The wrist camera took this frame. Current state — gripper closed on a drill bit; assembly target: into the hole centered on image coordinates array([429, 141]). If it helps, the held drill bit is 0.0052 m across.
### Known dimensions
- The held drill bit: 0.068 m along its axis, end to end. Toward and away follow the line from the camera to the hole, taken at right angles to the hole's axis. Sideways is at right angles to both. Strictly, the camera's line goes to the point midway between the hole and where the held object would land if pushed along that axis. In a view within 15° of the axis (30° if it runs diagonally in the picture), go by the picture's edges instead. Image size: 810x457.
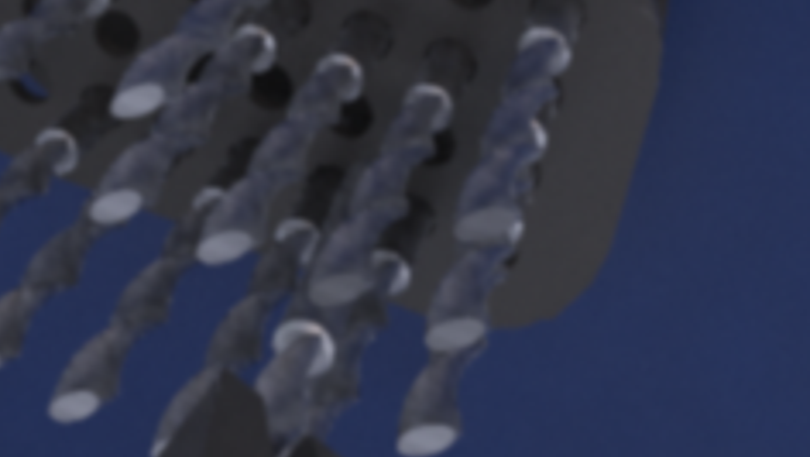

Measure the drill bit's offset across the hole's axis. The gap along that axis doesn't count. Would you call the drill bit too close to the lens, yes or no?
Yes
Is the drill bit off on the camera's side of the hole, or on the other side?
the camera's side
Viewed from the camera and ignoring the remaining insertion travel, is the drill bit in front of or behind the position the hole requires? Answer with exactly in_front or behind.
in_front
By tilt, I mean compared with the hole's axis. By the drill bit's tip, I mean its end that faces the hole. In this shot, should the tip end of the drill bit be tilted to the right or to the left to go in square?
It should be tilted to the right.
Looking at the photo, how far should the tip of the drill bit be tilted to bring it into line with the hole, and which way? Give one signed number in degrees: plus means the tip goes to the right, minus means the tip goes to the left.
3°
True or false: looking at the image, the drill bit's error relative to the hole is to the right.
False
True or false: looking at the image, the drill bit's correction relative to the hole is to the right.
True
